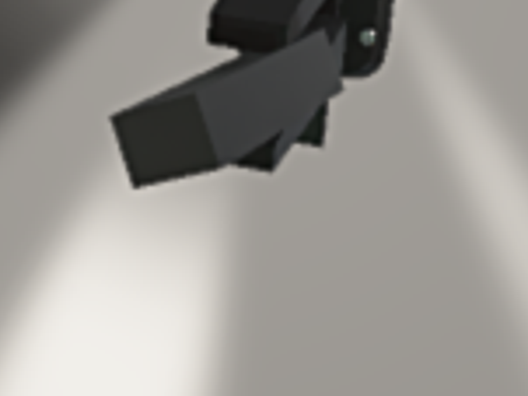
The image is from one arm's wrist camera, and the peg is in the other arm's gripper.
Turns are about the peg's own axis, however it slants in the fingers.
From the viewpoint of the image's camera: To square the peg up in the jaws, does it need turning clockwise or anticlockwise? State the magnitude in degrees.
Clockwise, 27°

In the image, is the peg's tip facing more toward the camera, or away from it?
Toward

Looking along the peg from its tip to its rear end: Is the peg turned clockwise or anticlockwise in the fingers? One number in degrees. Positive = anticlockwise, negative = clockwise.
27

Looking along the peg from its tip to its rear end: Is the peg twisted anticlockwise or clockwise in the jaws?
Anticlockwise

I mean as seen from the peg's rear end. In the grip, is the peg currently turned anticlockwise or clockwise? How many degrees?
Clockwise, 27°
